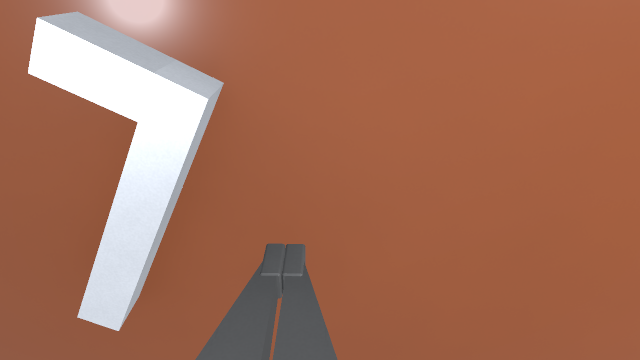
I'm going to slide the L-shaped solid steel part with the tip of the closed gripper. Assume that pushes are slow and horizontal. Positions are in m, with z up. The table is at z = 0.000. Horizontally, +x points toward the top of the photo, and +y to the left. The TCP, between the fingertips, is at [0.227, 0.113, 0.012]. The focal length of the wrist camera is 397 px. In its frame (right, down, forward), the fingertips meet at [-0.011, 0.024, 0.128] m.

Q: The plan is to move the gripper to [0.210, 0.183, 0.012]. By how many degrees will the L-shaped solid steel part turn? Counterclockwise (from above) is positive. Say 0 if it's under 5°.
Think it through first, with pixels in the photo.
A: The push goes from [286, 255] to [88, 294].
In the photo, it goes mostly left.
The center of mass is at [137, 181]. Projected to the push's height, it's at [131, 187].
The push's line passes below the center of mass.
Pushing left, below the center of mass, turns it clockwise.
Answer: -17
